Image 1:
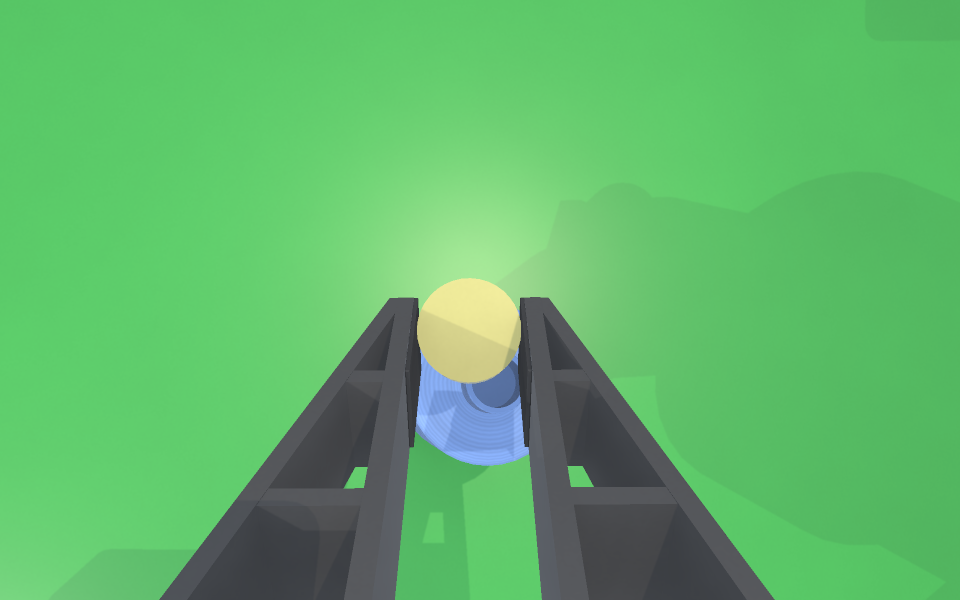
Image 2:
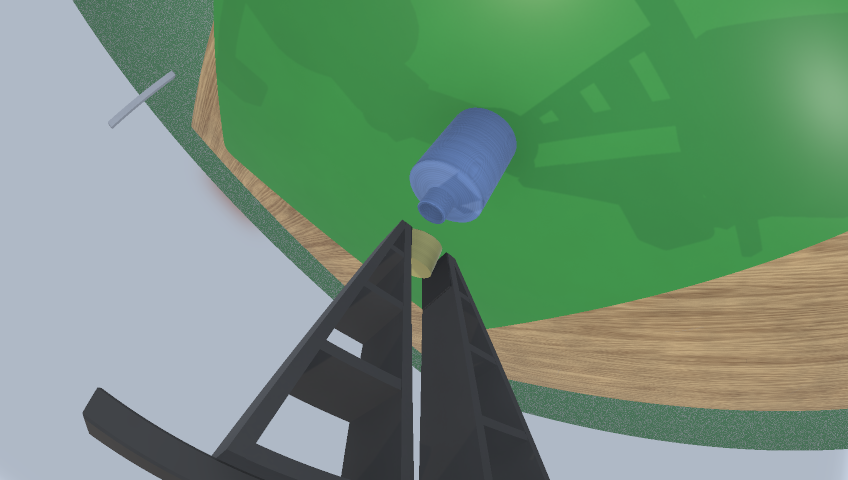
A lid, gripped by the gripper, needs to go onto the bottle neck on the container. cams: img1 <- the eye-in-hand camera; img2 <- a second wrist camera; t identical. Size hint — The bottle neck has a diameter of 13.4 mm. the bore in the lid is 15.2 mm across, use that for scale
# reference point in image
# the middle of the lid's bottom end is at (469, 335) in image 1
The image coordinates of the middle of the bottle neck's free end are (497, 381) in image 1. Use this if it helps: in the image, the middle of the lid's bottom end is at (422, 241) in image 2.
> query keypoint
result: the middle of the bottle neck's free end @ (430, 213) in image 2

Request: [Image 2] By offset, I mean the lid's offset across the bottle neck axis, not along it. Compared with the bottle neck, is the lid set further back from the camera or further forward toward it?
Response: Further back

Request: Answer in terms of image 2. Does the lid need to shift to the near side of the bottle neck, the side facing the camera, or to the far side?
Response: near

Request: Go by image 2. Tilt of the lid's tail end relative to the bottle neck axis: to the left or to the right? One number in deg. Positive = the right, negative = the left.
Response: +7

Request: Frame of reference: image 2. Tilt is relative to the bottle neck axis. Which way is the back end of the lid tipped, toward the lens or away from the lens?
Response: Away from the lens

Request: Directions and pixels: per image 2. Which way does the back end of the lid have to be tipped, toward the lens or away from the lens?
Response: Toward the lens
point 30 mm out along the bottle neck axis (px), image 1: (525, 376)
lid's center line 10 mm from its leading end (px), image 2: (413, 260)
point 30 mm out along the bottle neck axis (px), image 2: (393, 267)
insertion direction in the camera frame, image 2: [0.49, -0.72, 0.49]
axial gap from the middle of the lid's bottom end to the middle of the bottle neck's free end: 7.8 mm
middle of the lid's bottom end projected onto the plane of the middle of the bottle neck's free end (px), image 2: (430, 228)
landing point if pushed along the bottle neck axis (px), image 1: (464, 338)

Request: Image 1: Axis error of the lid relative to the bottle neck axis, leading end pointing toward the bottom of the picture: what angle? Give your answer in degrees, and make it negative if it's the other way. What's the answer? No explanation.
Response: 0
